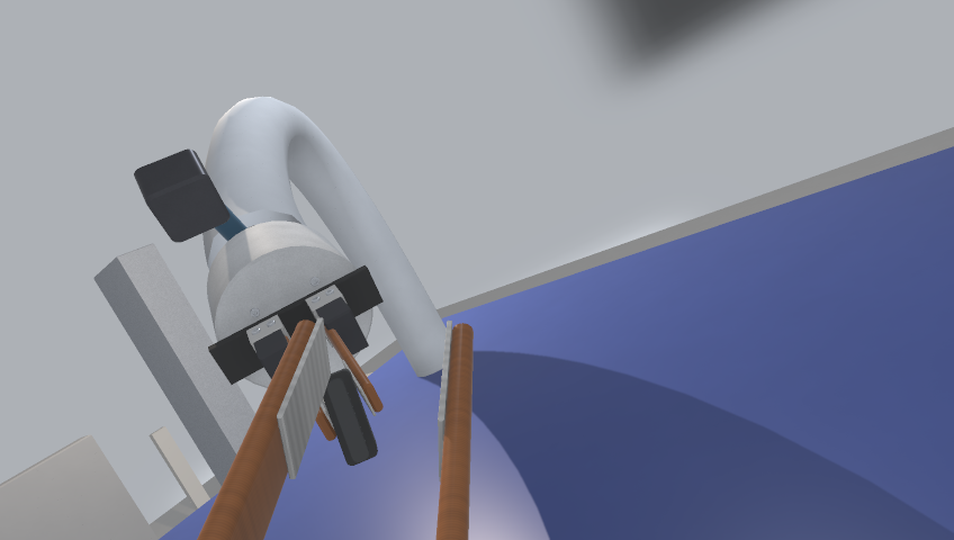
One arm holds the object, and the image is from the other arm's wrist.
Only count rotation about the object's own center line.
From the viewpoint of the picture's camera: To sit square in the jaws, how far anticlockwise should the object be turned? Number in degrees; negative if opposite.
9
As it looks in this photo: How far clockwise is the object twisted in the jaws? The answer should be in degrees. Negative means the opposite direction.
9
